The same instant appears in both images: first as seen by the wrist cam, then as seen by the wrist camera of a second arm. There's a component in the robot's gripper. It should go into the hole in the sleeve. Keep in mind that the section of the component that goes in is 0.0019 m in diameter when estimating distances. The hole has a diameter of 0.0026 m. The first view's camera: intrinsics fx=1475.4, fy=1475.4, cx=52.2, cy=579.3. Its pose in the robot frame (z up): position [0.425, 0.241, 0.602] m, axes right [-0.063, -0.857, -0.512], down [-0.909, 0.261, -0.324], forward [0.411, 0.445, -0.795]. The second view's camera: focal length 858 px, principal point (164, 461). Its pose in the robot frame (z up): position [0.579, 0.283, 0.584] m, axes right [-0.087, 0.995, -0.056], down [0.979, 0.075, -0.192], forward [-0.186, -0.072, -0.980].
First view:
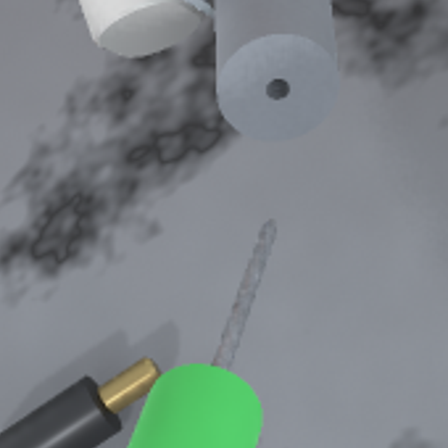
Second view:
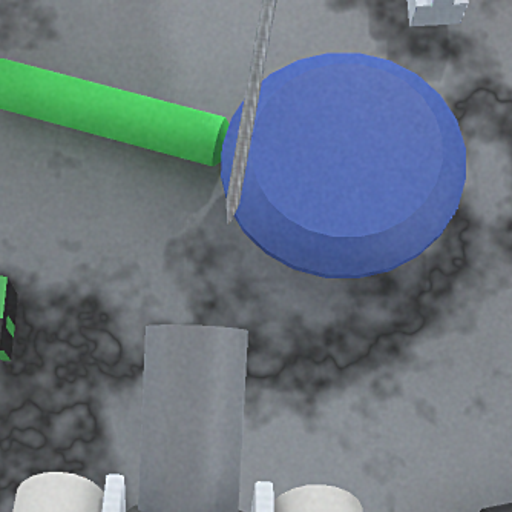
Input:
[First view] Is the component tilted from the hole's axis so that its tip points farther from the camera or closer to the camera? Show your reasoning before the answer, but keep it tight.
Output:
Tip at (273, 218)
30 mm back along its center line: (216, 380)
If it were straight, that would be at (283, 415)
The difference has a component of 33.2 px closer to the camera
At about 7.56 px/mm, that's 33.2 / 7.56 = 4.4 mm
Its tail end leans asin(4.4 / 30) = 8° that way, so its tip points farther from the camera
=> Farther

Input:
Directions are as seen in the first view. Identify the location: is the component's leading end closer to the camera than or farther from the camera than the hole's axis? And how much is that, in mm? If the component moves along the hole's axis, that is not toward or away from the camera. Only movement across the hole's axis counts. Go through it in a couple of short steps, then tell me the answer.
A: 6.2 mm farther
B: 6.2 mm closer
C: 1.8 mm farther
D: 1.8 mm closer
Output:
The first view: tip at (273, 218), hole at (277, 89)
The second view: tip at (228, 224), hole at (196, 329)
Let g be the gap along the axis, d the offset away from the first view's camera, and s the offset to the right in the first view
s ≈ -1.3 mm
In the first view it looks 13.2 mm out along the axis: 0.55 g + 0.84 d + 0.01 s = 13.2
In the second view it looks 14.3 mm out along the axis: 1.0 g - 0.06 d - 0.03 s = 14.3
Solving: g = 14.6 mm, d = 6.2 mm
=> A

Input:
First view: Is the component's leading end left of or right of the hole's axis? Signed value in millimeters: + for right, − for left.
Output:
-1.3
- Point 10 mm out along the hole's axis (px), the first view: (281, 143)
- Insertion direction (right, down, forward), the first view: [0.06, -0.78, 0.62]
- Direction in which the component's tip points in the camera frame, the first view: [0.28, -0.68, 0.68]
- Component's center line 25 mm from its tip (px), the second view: (265, 23)
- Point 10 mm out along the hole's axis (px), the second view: (200, 251)
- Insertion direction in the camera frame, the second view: [-0.05, 1.00, 0.09]
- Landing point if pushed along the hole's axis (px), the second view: (223, 332)
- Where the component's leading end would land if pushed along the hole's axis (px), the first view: (268, 137)
